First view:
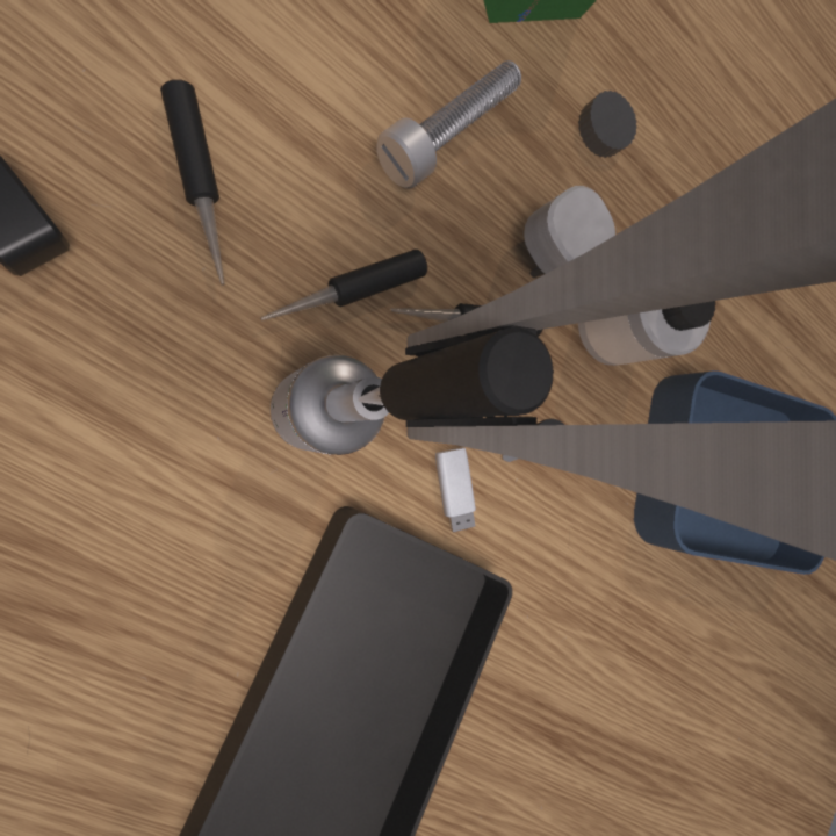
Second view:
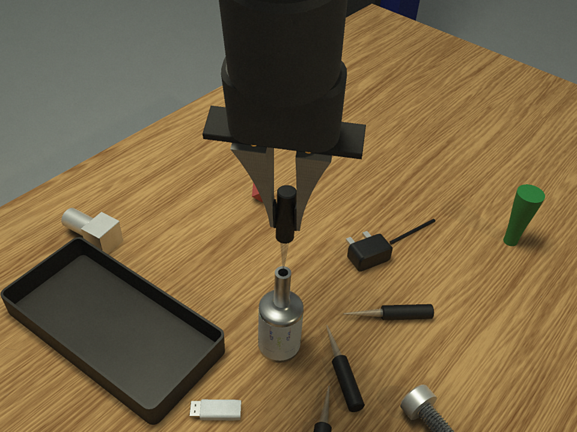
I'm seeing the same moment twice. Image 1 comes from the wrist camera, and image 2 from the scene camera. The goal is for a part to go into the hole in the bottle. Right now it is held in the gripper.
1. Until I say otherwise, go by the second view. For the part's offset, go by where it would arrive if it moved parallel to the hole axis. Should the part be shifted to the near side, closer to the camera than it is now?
Yes
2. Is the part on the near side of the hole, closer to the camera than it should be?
No
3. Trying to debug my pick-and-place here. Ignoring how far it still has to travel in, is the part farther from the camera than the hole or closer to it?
Farther
